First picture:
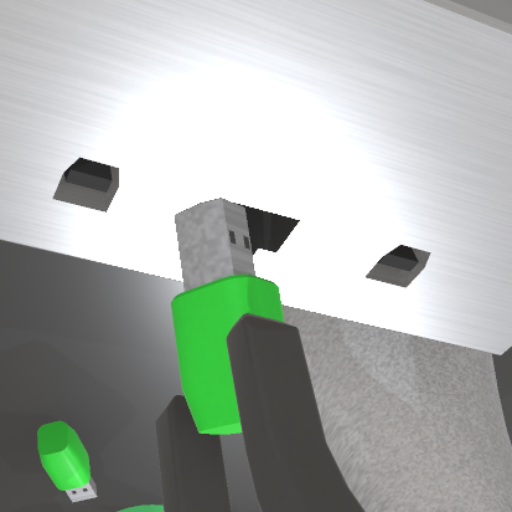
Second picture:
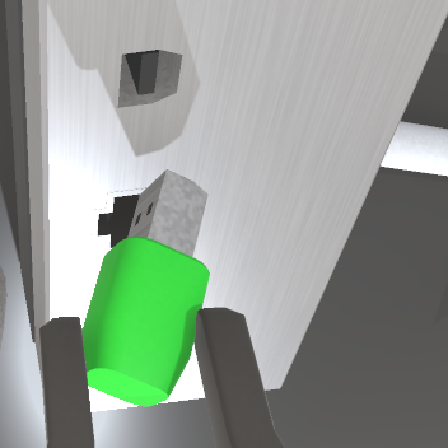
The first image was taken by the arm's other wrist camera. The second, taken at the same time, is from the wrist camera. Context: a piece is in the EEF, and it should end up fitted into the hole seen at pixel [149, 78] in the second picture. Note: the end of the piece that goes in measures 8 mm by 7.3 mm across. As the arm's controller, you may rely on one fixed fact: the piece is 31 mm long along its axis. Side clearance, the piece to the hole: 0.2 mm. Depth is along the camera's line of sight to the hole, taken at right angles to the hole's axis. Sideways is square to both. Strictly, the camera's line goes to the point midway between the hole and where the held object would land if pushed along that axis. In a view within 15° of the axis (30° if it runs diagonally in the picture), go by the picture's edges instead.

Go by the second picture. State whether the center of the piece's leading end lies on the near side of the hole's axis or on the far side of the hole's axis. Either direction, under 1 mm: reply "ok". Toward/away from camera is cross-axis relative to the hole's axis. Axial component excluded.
Far side
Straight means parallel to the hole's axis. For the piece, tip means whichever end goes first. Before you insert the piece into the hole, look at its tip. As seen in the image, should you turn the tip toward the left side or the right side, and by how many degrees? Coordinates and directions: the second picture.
The left side, 27 degrees
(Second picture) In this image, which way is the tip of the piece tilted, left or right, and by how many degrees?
Right, 27 degrees
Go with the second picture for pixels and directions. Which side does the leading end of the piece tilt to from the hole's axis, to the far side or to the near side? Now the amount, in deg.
3 deg to the near side
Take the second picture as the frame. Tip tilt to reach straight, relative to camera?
3° away from the camera.
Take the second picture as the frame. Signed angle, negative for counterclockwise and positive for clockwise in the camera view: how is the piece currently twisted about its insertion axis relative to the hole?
23°
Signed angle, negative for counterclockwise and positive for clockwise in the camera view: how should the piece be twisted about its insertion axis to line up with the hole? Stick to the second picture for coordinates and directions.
-23°
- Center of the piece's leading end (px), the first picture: (211, 210)
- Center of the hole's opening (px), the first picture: (89, 184)
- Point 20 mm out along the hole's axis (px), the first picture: (102, 281)
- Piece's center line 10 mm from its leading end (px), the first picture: (221, 278)
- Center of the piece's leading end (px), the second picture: (175, 191)
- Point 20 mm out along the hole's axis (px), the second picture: (187, 187)
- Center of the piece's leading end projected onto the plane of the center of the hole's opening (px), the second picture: (167, 167)
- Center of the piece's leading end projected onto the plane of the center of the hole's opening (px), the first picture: (205, 189)
